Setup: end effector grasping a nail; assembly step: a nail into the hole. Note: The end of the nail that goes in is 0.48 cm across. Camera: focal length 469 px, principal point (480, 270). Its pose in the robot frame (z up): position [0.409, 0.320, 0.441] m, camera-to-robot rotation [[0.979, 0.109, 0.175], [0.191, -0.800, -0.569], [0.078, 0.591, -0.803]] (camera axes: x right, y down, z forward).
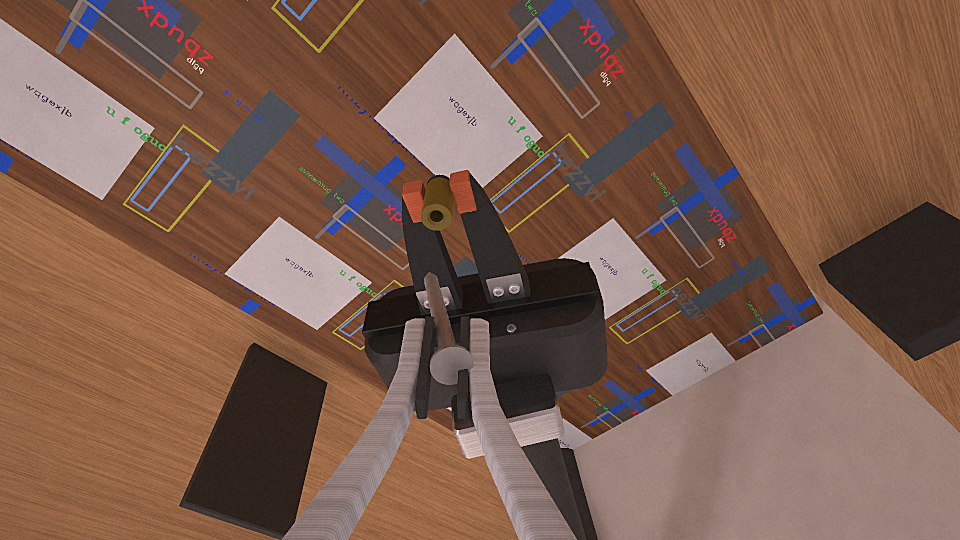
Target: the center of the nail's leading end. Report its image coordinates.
(429, 272)
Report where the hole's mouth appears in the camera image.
(436, 217)
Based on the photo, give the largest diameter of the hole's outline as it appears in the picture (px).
14 px
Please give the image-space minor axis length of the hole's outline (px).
11 px
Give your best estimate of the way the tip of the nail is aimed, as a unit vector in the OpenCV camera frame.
[-0.19, -0.35, 0.92]
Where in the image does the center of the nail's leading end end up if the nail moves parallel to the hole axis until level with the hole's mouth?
(434, 233)
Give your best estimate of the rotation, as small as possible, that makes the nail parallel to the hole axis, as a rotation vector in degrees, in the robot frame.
[18, -7, 1]
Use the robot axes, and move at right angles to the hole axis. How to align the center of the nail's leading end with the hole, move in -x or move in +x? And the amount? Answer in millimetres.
-x, 0.3 mm
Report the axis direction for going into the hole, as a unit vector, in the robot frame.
[0.07, 0.04, -1.00]
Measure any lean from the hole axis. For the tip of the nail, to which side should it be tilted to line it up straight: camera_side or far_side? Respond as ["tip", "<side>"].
["tip", "camera_side"]
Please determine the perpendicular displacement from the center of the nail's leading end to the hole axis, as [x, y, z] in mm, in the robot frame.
[-0.3, 7.5, 0.2]
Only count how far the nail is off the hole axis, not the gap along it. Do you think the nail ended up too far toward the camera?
No
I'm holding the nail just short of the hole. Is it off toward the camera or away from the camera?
It's off away from the camera.
